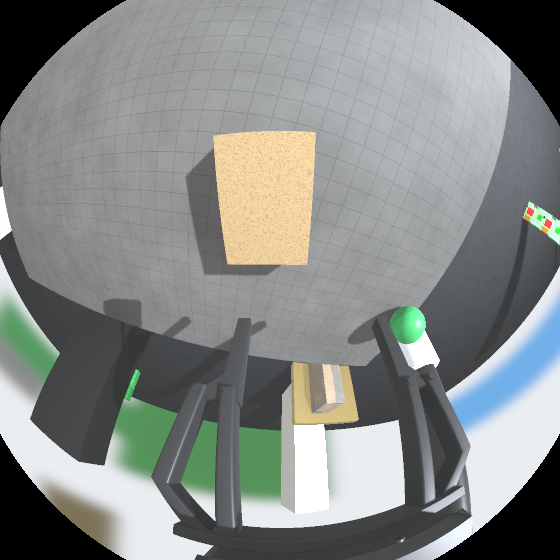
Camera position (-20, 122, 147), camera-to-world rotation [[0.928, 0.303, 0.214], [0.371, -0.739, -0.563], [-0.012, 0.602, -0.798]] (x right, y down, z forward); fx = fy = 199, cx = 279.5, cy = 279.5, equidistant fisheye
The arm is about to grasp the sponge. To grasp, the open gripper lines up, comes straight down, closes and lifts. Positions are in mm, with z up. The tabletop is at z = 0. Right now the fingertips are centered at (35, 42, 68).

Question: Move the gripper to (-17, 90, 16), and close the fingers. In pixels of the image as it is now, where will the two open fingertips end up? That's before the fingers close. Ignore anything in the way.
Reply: (211, 199) and (328, 199)

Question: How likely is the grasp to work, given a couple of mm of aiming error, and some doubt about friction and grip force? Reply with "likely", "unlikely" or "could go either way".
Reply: likely

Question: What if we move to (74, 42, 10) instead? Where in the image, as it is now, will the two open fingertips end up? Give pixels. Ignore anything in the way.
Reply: (301, 284) and (382, 285)
